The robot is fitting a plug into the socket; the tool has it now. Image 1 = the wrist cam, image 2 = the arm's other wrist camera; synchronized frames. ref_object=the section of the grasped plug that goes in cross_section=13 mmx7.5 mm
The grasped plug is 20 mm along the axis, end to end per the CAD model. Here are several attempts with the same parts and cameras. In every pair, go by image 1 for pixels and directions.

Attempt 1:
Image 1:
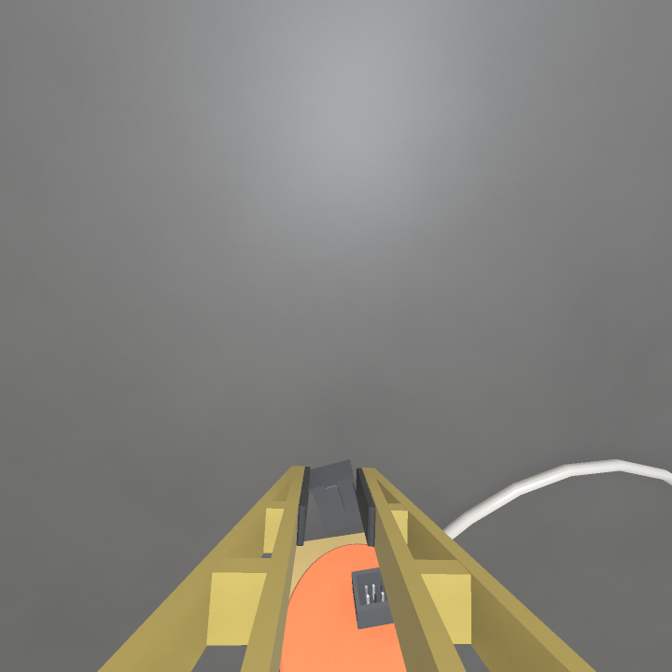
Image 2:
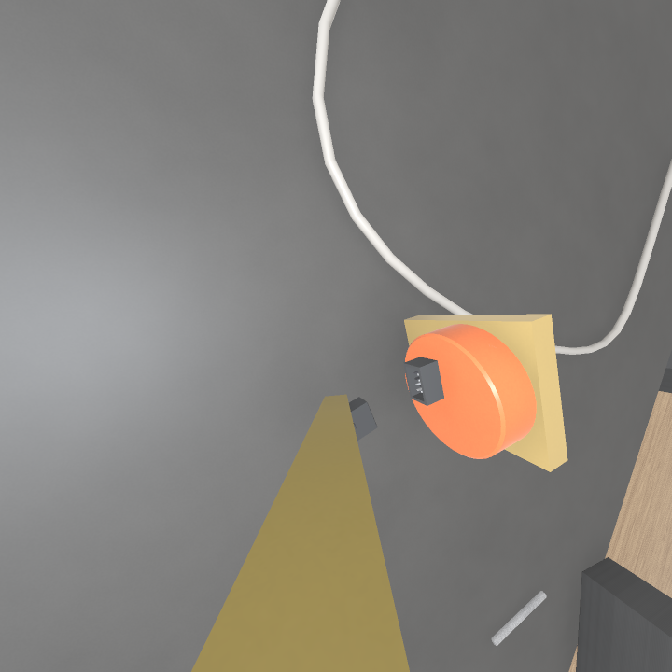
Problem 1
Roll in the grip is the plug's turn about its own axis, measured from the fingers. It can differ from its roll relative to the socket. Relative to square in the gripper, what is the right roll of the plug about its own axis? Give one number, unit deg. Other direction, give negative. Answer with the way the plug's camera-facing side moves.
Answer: 3

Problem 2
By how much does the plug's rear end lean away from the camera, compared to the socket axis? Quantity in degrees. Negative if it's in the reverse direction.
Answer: -1

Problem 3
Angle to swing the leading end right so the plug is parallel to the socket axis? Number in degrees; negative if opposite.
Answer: -9

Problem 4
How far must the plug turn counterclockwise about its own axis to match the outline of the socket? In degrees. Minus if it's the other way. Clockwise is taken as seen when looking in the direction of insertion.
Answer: 1

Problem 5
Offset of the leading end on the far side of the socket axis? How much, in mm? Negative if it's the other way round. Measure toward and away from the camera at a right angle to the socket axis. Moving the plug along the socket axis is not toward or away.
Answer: 9.7

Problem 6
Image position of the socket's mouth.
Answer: [378, 586]

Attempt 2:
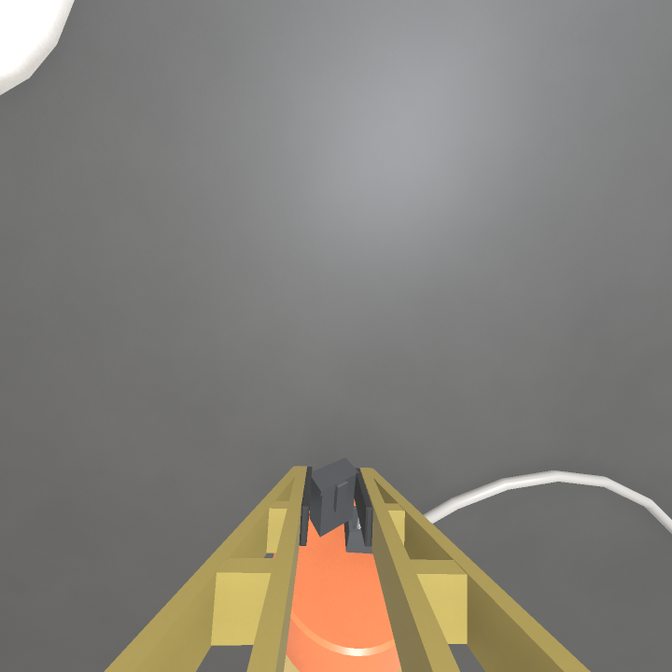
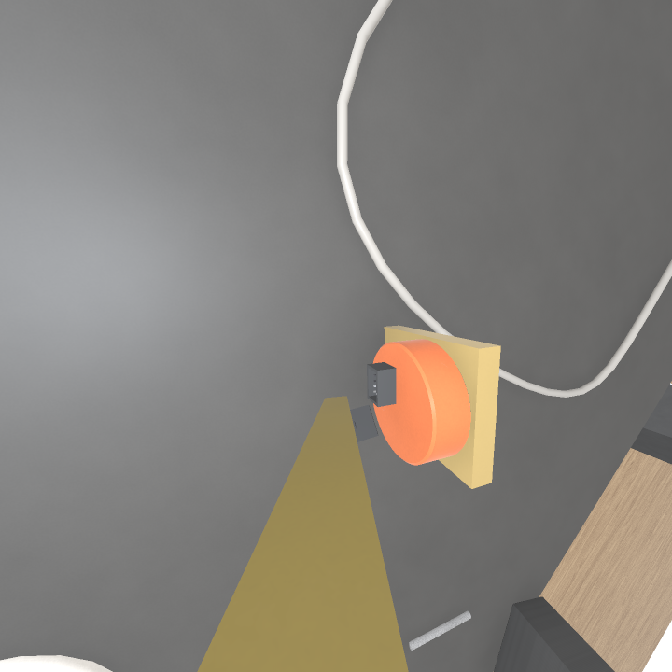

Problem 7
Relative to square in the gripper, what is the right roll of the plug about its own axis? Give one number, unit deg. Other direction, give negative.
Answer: 31

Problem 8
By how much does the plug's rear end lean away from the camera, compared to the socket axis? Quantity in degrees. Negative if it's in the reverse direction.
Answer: -4

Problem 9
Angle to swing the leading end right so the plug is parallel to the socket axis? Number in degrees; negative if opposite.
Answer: -3

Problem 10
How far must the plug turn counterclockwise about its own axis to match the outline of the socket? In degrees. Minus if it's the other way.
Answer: -31

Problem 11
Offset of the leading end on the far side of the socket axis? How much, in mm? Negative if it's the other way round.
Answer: -6.7

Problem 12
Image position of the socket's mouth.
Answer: [370, 519]

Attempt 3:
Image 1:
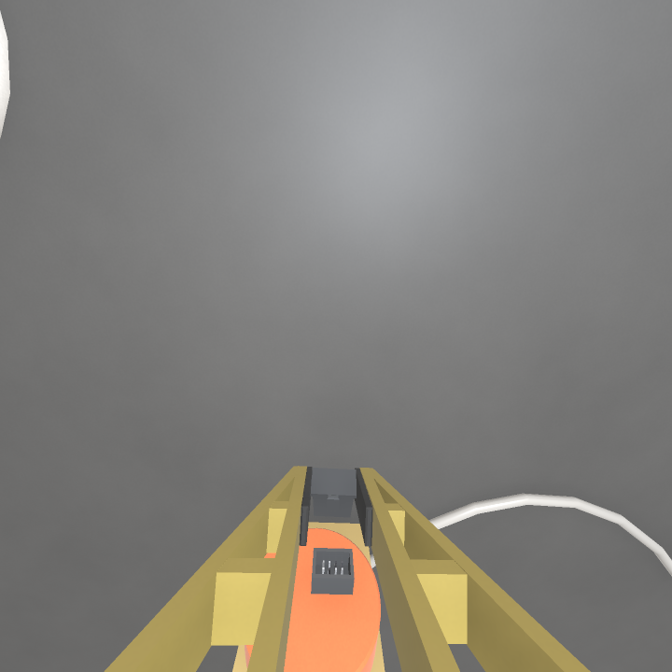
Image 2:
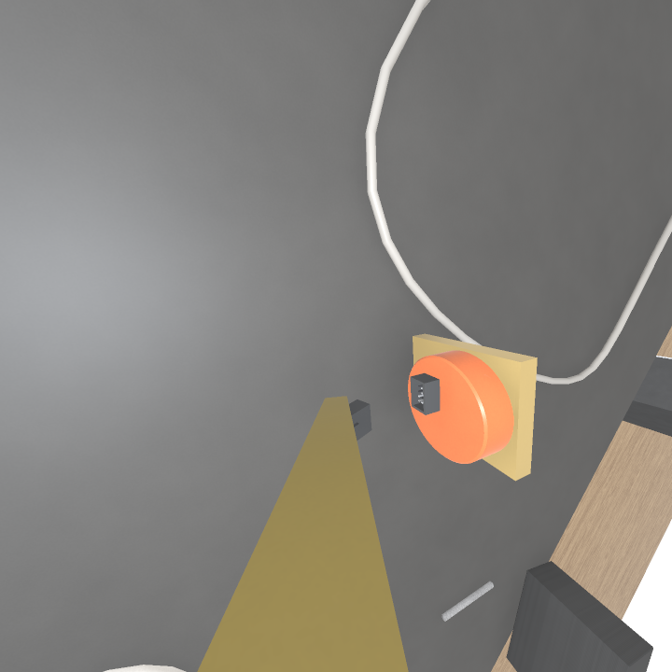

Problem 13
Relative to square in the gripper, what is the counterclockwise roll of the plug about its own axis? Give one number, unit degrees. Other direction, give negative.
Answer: -2

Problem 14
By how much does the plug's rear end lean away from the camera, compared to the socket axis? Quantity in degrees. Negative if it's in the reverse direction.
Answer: -22

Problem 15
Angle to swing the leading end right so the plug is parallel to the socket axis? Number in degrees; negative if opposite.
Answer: 0

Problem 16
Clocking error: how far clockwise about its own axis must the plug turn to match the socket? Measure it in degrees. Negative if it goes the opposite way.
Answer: -2

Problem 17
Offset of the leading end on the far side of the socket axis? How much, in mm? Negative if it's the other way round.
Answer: -0.1

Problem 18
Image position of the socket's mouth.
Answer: [333, 562]
